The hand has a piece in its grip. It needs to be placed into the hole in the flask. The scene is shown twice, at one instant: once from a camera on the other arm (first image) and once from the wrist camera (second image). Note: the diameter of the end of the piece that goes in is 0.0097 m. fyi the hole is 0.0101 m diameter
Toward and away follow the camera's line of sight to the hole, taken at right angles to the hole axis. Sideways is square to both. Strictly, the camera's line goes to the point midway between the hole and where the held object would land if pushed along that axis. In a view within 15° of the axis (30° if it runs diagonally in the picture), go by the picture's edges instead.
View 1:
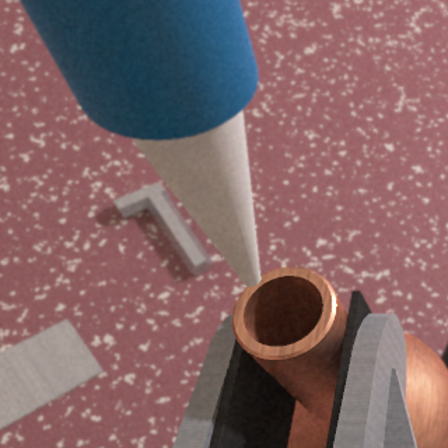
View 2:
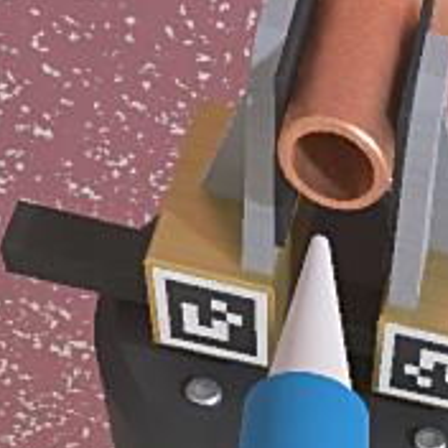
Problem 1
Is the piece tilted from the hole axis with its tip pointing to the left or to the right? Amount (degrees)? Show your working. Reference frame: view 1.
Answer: Tip at (251, 279)
30 mm back along its center line: (166, 70)
If it were straight, that would be at (104, 95)
The difference has a component of 65.8 px to the right
At about 14.07 px/mm, that's 65.8 / 14.07 = 4.7 mm
Its rear end leans asin(4.7 / 30) = 9° that way, so its tip points to the left
Final answer: left, 9 degrees
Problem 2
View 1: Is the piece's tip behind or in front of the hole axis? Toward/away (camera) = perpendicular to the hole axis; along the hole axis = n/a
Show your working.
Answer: View 1: tip at (251, 279), hole at (283, 310)
View 2: tip at (319, 242), hole at (332, 166)
Let g be the gap along the axis, d the offset away from view 1's camera, and s the offset to the right in view 1
s ≈ -0.7 mm
In view 1 it looks 4.9 mm out along the axis: 0.52 g + 0.86 d + 0.01 s = 4.9
In view 2 it looks 8.6 mm out along the axis: 0.66 g - 0.46 d - 0.59 s = 8.6
Solving: g = 11.5 mm, d = -1.3 mm
Final answer: in front
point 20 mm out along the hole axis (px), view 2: (303, 283)
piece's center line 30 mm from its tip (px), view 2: (307, 423)
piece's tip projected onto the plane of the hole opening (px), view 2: (336, 177)
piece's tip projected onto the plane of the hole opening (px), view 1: (284, 320)
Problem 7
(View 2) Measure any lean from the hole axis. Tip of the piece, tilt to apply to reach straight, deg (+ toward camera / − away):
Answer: 7°
